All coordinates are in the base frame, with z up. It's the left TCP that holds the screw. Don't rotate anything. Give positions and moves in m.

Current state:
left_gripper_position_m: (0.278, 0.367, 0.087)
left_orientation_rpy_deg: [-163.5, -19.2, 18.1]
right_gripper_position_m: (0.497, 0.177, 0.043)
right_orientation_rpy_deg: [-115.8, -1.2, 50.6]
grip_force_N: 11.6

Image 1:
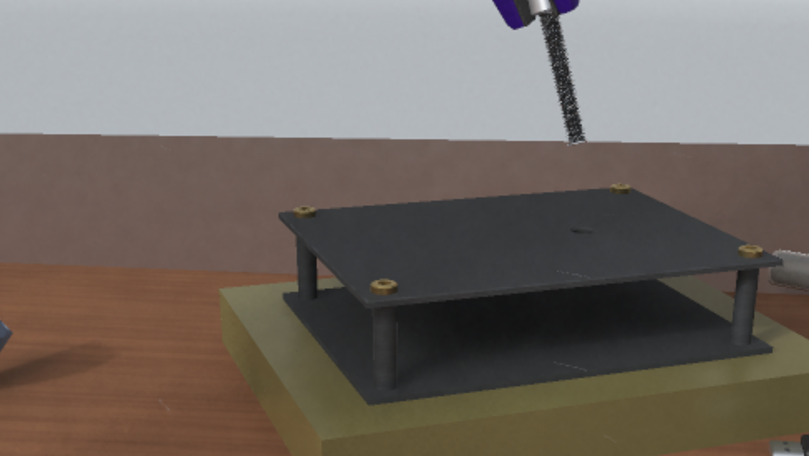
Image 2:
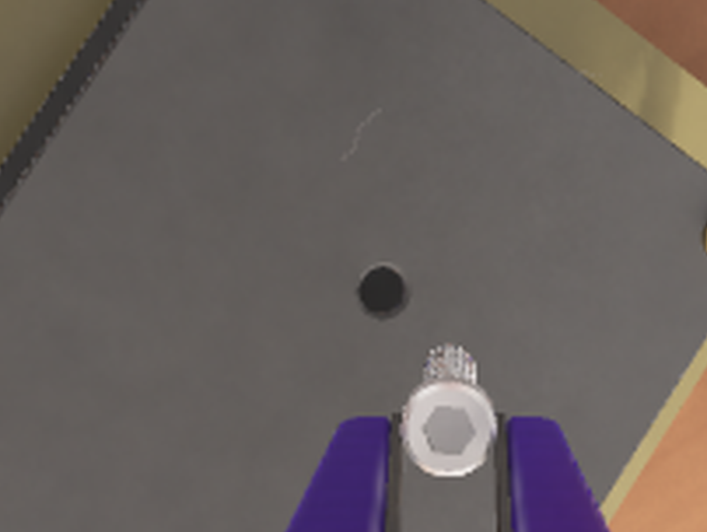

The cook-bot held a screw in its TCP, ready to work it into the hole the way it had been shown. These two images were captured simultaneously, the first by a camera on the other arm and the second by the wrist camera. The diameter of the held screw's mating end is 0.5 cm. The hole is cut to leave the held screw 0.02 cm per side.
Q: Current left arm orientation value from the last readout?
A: [-163.5, -19.2, 18.1]
